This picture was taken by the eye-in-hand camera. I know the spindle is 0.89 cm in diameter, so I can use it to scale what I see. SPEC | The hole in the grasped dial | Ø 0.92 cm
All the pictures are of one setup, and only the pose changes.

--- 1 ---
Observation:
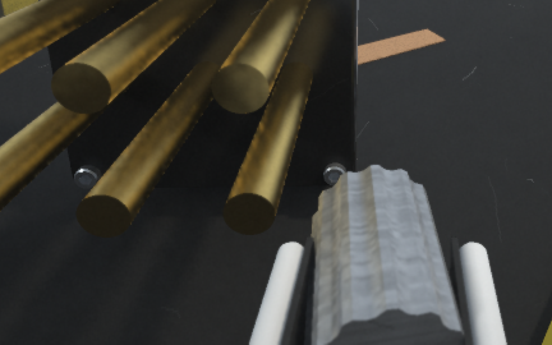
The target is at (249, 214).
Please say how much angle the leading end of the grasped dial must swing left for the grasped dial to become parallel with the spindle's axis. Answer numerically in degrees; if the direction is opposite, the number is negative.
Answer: -5
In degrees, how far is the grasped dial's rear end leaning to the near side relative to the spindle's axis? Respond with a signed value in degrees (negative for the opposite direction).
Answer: 2
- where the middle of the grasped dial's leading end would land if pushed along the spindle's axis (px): (372, 210)

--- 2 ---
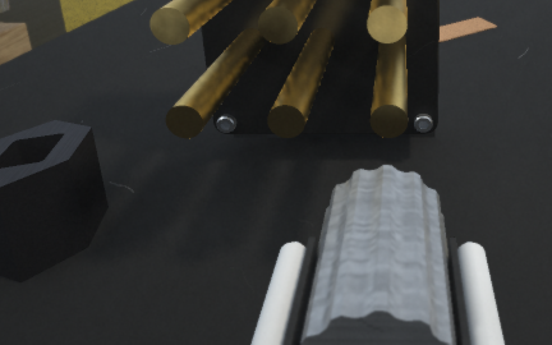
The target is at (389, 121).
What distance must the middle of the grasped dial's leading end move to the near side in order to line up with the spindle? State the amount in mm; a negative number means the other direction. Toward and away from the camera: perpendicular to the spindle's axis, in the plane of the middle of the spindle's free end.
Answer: 0.0
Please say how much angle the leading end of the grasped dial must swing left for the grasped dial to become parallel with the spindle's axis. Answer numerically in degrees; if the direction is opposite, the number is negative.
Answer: 0
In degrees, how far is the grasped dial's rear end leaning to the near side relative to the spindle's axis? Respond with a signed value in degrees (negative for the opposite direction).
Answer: 0
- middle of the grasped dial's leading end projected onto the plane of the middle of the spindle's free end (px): (389, 121)

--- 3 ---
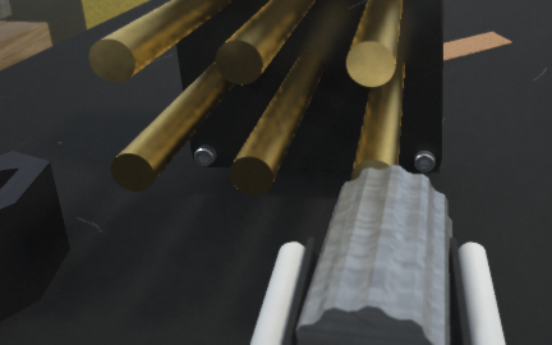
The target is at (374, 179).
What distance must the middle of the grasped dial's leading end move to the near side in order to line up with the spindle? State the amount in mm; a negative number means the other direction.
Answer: -0.5
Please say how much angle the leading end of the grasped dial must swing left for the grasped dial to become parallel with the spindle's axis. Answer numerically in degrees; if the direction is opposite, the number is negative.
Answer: 3
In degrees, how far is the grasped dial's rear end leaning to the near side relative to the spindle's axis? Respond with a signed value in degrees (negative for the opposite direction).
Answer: 0
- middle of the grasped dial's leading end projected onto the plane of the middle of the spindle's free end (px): (395, 179)

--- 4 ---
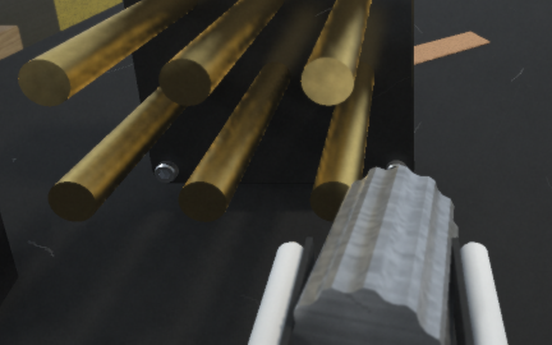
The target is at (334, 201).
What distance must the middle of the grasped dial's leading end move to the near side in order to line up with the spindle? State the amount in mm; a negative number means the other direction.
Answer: -1.3
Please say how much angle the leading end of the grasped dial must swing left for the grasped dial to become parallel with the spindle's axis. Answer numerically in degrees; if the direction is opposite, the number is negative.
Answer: 10
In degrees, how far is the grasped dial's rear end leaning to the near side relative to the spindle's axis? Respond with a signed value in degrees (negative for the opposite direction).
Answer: 5
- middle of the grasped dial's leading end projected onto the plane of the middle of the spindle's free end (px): (399, 202)

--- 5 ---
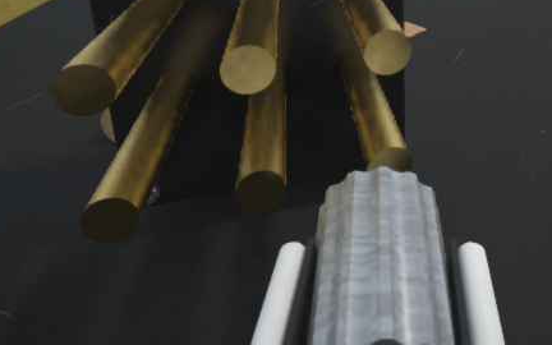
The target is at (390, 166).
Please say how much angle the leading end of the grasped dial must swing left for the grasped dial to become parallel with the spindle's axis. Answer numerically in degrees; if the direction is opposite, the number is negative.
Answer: 13
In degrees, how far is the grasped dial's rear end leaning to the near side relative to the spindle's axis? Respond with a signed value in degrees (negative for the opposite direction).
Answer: -6
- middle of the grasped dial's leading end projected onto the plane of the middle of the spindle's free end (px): (368, 172)

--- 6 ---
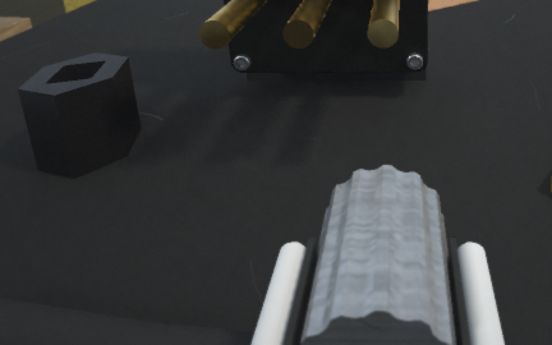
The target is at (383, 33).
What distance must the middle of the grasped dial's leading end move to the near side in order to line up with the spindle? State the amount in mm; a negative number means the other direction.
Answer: 11.3
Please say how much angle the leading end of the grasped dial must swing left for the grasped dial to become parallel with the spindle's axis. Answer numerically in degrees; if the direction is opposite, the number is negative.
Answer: 0
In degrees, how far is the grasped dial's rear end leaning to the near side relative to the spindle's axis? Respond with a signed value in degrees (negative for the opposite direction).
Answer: 0
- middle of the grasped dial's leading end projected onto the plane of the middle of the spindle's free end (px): (391, 70)

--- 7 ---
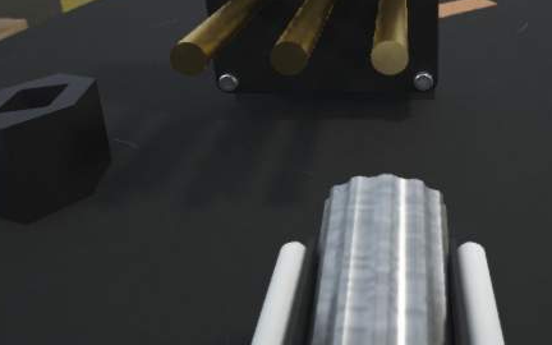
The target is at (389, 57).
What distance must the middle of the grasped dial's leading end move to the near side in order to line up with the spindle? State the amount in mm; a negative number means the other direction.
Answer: 10.7
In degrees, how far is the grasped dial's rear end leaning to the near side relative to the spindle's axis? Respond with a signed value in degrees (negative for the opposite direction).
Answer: -22
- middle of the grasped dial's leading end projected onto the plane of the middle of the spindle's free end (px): (390, 98)
